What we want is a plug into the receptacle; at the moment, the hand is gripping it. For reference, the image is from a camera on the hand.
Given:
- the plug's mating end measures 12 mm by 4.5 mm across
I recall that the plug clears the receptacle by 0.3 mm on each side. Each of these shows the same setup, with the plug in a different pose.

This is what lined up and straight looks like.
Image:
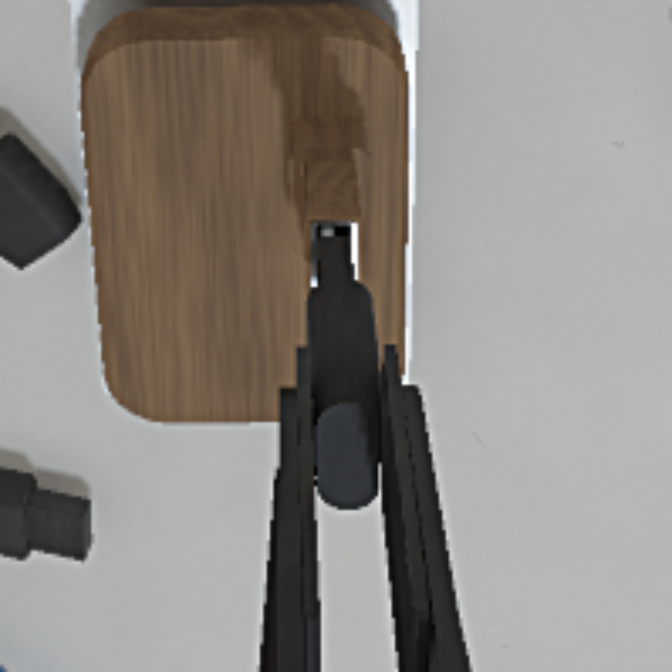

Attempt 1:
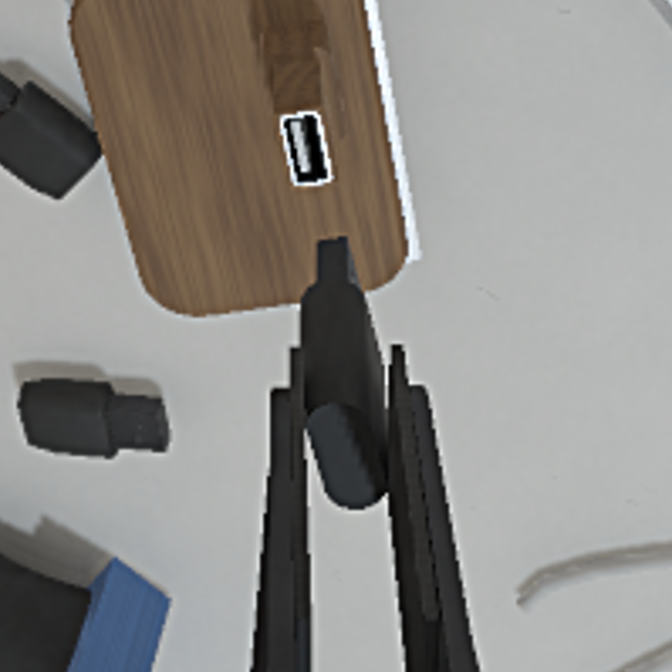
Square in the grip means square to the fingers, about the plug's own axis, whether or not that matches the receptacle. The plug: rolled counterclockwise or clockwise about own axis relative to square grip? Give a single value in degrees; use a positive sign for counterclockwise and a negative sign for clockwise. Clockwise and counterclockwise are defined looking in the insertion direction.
13
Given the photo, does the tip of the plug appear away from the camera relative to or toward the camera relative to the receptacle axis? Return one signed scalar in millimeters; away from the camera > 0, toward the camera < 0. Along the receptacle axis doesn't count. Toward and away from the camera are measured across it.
1.2
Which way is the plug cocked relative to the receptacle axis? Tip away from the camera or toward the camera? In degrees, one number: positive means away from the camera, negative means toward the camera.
3
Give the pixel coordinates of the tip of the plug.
(340, 272)
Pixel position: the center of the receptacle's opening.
(306, 149)
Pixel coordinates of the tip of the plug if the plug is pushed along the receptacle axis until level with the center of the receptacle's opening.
(330, 154)

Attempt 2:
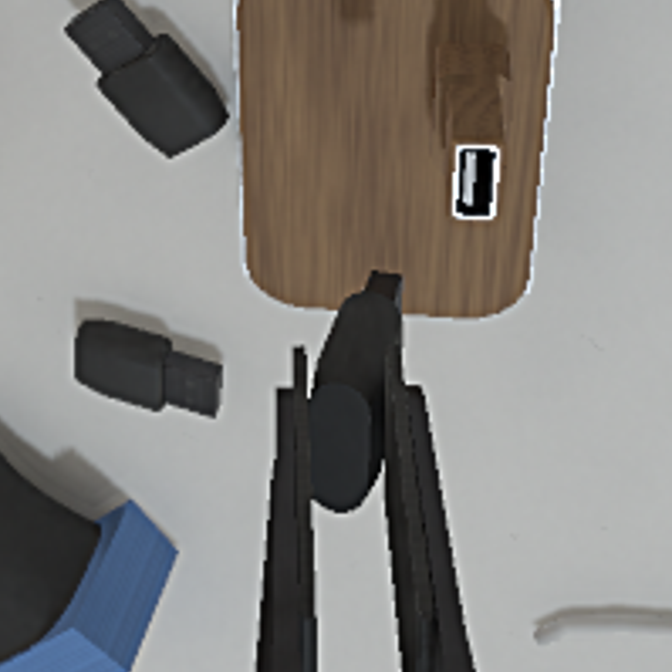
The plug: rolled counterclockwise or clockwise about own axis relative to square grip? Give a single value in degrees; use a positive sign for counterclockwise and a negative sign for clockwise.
-3
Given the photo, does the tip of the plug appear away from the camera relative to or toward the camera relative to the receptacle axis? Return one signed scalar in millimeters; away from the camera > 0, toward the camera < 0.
6.9
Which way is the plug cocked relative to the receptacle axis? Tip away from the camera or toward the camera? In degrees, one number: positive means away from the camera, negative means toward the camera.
19
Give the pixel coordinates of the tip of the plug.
(385, 312)
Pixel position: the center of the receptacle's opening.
(475, 182)
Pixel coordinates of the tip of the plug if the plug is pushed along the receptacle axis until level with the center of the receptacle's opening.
(387, 217)

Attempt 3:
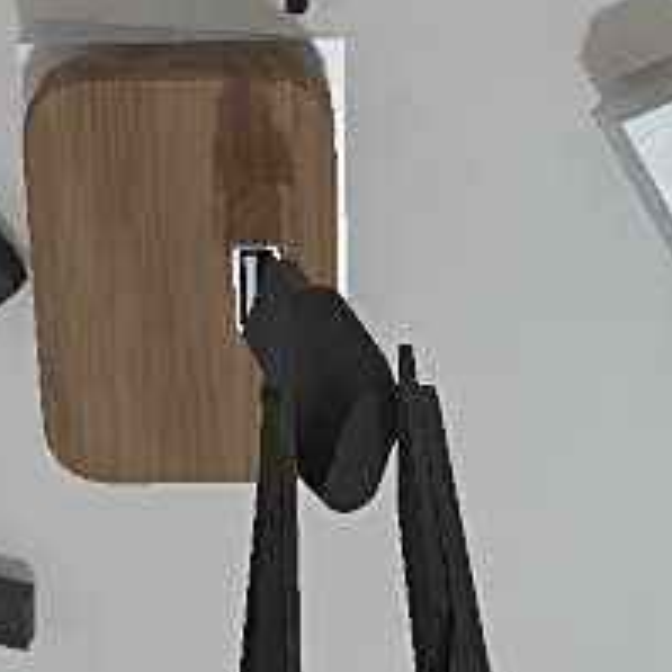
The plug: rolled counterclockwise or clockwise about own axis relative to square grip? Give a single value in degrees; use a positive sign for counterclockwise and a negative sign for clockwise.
-20
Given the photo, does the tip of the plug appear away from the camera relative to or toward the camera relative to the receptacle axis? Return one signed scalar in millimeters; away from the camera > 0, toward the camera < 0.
-4.7
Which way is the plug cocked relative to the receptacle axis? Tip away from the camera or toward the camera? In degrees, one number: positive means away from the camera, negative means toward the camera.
-1
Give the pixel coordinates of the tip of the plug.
(268, 296)
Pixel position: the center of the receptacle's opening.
(257, 289)
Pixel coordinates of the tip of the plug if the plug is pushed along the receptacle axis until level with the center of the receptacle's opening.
(268, 260)

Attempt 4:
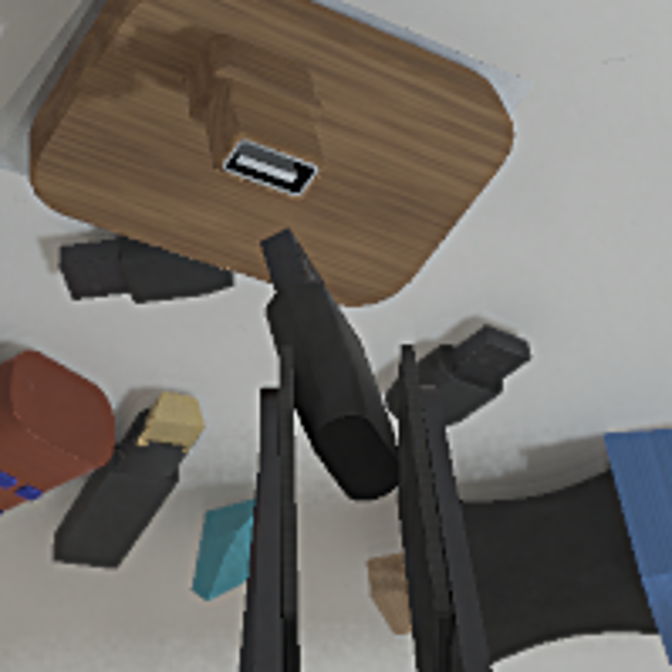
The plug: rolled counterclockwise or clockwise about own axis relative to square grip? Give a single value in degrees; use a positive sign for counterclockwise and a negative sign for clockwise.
24
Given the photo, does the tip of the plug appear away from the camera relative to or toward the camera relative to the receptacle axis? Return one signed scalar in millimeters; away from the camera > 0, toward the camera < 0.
3.3
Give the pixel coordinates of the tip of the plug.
(291, 260)
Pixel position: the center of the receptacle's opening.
(270, 168)
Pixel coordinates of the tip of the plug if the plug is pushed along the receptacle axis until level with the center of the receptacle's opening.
(272, 185)

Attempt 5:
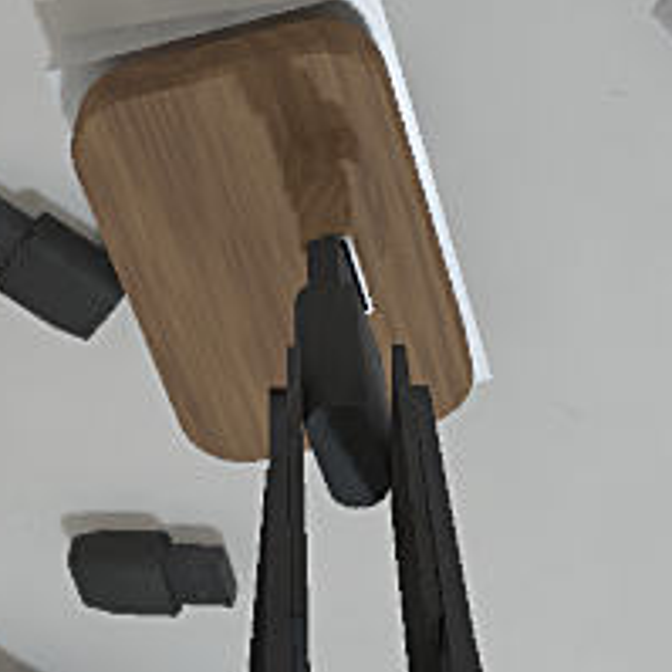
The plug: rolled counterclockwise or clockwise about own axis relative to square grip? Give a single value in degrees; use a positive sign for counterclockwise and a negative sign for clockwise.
16
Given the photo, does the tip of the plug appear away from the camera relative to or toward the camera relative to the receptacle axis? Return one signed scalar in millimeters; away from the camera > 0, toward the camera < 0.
-1.6
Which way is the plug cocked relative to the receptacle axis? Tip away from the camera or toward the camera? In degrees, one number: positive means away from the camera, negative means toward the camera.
0
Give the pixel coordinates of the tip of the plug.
(334, 270)
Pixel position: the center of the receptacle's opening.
(339, 279)
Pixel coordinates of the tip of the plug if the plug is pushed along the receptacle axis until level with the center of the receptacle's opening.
(334, 270)

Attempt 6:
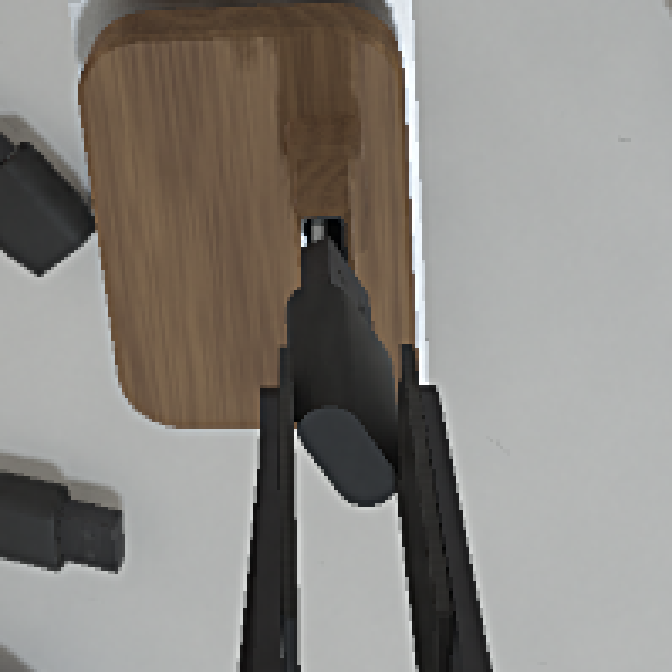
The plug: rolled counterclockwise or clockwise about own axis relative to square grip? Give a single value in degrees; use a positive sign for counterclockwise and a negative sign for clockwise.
29
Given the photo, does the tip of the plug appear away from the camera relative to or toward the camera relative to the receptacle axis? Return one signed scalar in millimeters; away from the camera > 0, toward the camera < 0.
0.7
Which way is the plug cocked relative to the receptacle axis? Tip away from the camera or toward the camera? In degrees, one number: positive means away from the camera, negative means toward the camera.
-1
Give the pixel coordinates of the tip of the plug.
(334, 271)
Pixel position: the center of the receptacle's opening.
(325, 258)
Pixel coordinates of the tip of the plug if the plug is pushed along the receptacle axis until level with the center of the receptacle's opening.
(334, 262)

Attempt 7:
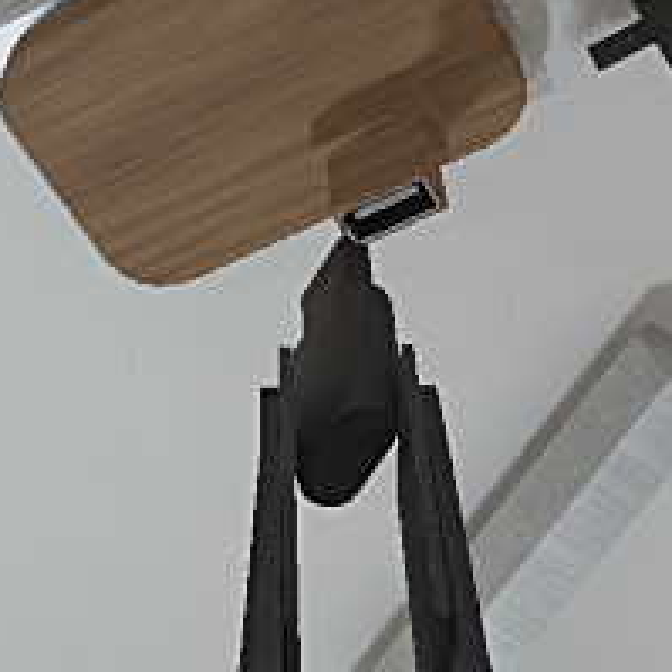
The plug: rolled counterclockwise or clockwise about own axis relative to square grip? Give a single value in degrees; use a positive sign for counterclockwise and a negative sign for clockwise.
-28
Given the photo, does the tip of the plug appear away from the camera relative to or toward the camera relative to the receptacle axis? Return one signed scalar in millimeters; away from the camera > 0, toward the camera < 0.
4.3
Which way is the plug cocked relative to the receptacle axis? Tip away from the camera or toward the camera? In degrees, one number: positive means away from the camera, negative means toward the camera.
0
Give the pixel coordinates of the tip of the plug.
(334, 271)
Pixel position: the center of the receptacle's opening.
(389, 210)
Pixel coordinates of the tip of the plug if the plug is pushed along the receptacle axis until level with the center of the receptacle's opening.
(332, 241)
